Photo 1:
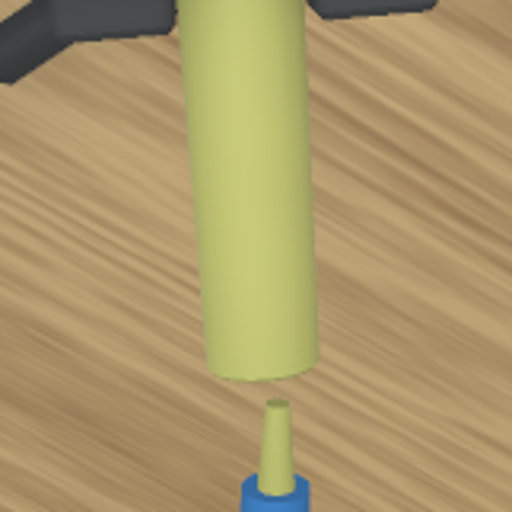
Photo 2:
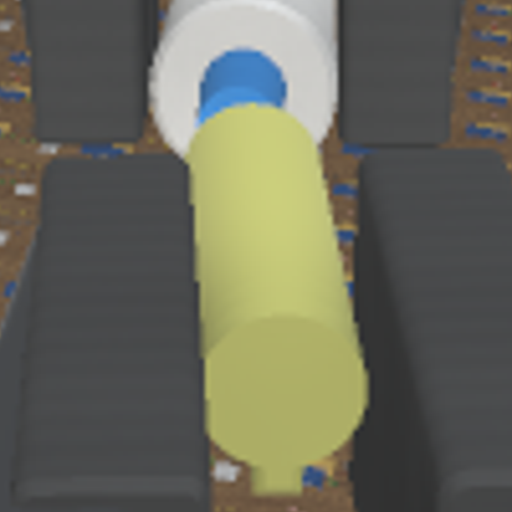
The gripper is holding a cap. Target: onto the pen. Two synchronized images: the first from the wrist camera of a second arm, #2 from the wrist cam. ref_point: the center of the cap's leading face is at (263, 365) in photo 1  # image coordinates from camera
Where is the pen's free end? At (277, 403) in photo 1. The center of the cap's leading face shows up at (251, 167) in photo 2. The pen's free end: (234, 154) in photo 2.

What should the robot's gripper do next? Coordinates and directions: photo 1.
Swing the cap's back end 5 deg to the right and 5 deg nearer to the camera, pivoting on its leading end. Move the cap 1.2 mm to the right. Then slide it straight on.

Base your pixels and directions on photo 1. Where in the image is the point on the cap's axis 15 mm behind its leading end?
(250, 160)

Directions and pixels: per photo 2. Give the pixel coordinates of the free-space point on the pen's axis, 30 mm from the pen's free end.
(215, 298)

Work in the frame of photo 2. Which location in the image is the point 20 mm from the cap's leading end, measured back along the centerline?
(267, 289)

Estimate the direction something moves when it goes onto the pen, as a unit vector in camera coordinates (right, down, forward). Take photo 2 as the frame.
[0.08, -0.37, 0.93]

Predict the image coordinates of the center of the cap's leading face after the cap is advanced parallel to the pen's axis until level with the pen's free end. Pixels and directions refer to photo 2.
(252, 154)

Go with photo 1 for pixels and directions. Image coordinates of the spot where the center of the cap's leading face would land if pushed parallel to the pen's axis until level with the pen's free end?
(262, 403)
